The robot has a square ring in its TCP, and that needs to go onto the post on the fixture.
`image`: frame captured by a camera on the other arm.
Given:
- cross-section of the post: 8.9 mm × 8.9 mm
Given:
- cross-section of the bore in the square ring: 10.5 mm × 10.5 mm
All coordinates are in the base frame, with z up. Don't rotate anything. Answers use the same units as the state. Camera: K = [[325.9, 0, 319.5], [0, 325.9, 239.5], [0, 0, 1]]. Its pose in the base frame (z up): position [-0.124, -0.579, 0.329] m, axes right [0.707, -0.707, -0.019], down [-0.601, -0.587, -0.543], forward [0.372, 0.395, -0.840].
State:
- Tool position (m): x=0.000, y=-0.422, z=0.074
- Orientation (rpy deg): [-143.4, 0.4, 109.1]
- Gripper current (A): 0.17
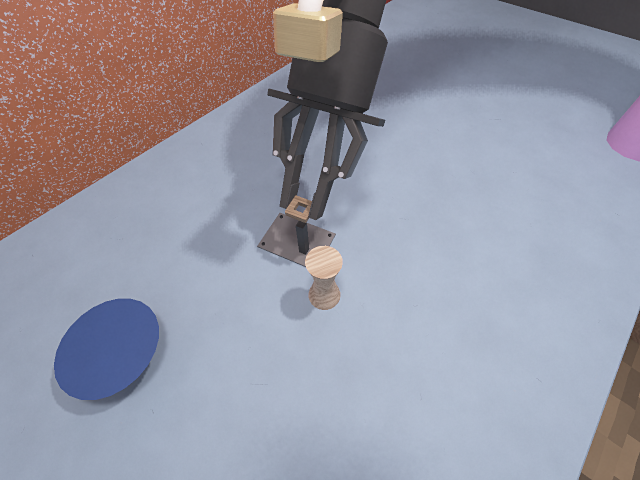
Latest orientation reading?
[-143.4, 0.4, 109.1]
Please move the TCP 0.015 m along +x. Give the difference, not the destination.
x=0.015, y=0.000, z=0.000
